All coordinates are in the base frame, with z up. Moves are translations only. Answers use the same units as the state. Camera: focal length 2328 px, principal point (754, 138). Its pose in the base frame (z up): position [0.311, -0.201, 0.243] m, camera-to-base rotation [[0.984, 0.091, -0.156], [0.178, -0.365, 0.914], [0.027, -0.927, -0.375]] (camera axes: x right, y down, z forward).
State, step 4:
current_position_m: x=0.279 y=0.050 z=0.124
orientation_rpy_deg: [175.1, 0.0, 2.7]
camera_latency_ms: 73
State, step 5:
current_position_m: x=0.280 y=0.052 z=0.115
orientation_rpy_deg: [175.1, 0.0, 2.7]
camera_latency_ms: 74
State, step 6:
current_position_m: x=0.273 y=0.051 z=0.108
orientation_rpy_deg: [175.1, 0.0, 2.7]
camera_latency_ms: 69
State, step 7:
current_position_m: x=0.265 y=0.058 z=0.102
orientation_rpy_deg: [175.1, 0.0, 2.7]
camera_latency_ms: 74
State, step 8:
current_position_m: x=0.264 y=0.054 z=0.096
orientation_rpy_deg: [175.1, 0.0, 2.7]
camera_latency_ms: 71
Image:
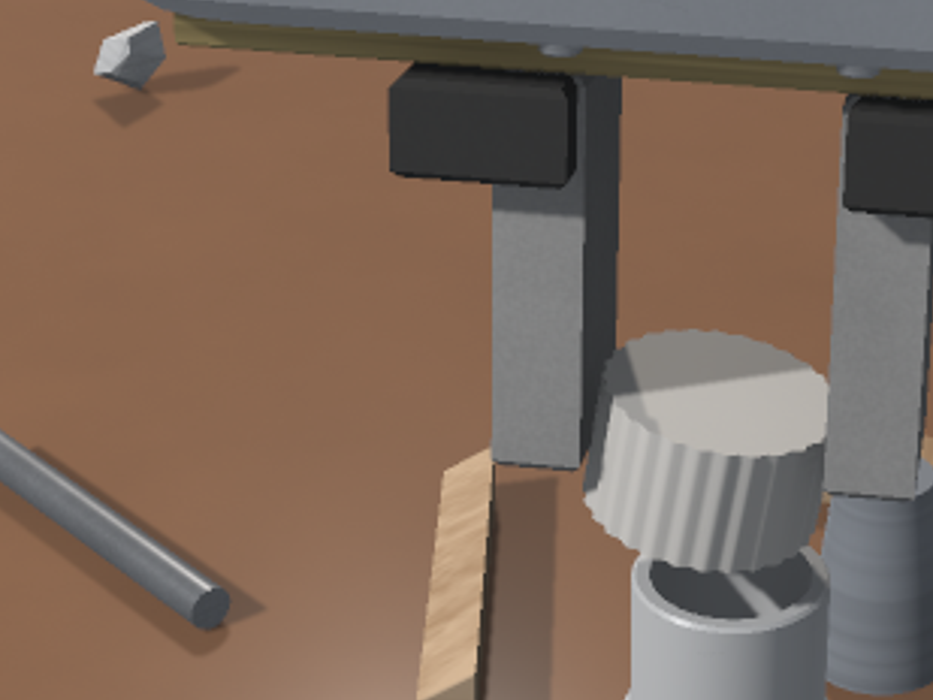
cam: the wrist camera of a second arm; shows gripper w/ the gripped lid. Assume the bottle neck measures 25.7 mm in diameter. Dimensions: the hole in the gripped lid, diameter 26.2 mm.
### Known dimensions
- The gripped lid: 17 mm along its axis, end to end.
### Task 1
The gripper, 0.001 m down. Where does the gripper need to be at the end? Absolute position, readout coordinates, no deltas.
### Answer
x=0.264 y=0.054 z=0.095

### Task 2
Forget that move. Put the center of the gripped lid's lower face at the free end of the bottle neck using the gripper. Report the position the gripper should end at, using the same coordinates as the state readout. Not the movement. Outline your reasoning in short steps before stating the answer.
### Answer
Now at x=0.264 y=0.054 z=0.096
Move by x=0.005 y=-0.002 z=-0.009
x: 0.264 + 0.005 = 0.269
y: 0.054 - 0.002 = 0.052
z: 0.096 - 0.009 = 0.087
=> x=0.269 y=0.052 z=0.087

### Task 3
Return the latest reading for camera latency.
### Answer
71 ms
